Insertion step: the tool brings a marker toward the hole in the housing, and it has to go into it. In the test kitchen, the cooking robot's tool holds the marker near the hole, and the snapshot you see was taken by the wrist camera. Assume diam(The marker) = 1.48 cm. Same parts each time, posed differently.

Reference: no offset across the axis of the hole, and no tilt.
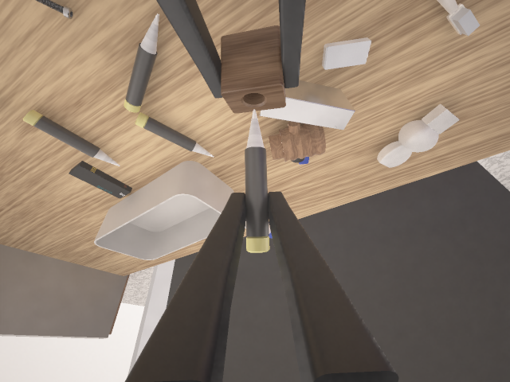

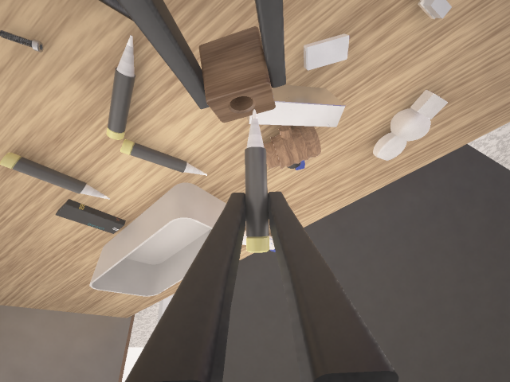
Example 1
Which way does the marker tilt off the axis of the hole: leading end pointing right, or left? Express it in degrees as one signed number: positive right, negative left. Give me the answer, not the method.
+9
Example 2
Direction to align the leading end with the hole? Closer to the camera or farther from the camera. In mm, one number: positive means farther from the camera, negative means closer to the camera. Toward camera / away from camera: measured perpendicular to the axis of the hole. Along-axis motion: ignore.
-7.4
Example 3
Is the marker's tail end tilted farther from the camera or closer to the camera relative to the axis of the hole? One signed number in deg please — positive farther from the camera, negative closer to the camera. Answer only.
+4
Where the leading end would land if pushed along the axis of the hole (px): x=254, y=109
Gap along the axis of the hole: 0.3 mm
